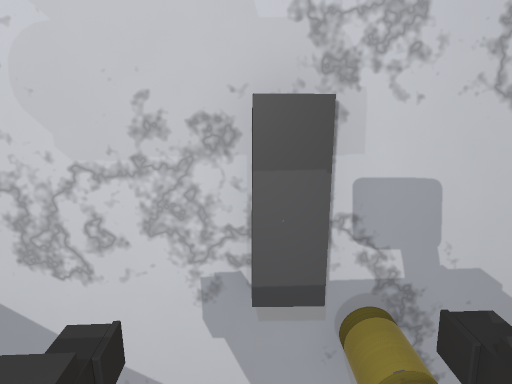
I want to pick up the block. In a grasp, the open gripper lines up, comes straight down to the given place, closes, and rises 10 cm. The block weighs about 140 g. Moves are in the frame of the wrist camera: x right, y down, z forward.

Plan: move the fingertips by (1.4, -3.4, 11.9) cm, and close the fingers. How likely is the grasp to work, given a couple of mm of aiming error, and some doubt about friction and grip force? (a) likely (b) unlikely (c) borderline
c

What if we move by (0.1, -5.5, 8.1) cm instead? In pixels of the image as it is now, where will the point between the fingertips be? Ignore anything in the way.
(272, 171)

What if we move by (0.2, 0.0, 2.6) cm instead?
(284, 309)
